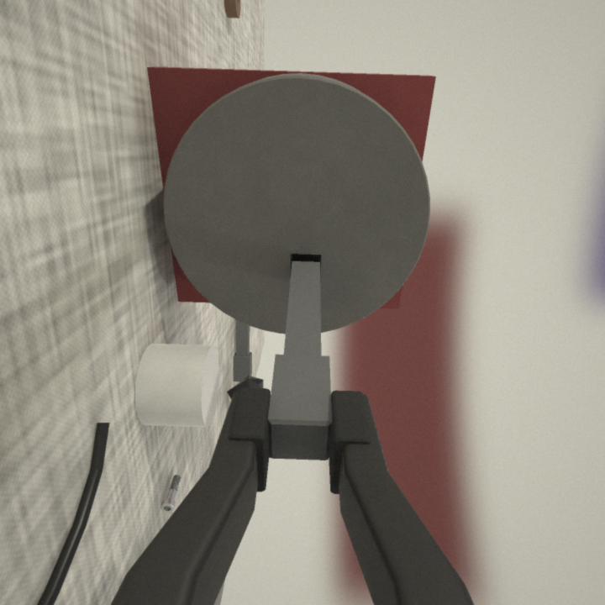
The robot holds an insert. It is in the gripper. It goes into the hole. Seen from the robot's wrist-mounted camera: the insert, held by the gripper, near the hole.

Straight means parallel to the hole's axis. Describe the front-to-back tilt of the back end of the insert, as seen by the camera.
Leaning away from the camera

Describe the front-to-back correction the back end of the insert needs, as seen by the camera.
Leaning toward the camera

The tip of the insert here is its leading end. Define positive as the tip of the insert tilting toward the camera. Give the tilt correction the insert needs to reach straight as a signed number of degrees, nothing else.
-6

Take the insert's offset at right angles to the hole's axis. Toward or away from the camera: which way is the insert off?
Away from the camera

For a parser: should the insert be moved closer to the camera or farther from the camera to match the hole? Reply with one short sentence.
It should be moved closer to the camera.

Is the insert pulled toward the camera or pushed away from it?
pushed
